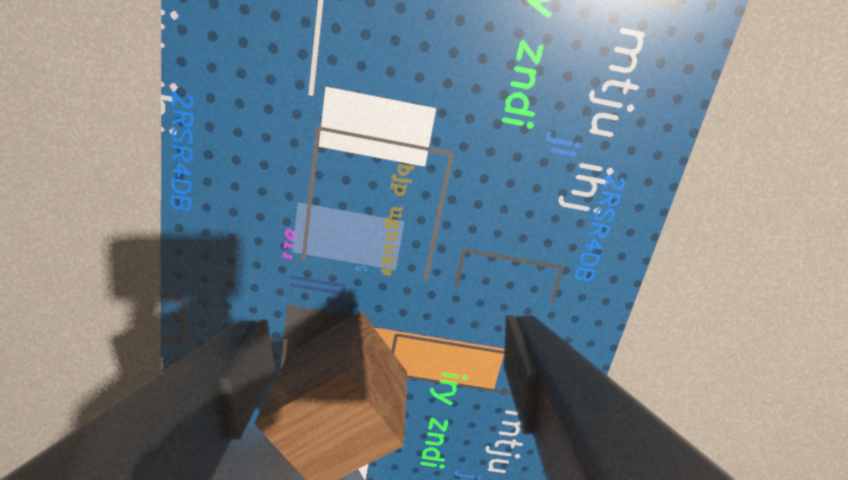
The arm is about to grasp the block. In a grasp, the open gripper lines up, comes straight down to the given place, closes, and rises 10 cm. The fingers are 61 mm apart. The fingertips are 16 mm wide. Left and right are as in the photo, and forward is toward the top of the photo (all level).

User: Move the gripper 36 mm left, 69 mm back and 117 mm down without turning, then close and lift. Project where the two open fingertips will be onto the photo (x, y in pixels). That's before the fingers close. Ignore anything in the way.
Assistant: (286, 339) and (396, 337)

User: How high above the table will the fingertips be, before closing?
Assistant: 16 mm

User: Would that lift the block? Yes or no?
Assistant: No

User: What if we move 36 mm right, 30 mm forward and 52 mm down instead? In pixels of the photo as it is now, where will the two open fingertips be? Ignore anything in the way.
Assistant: (413, 189) and (587, 186)

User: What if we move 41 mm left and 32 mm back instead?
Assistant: (140, 443) and (354, 439)

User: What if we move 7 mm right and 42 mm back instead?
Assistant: (310, 469) and (518, 466)

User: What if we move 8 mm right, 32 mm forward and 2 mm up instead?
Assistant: (286, 230) and (546, 225)
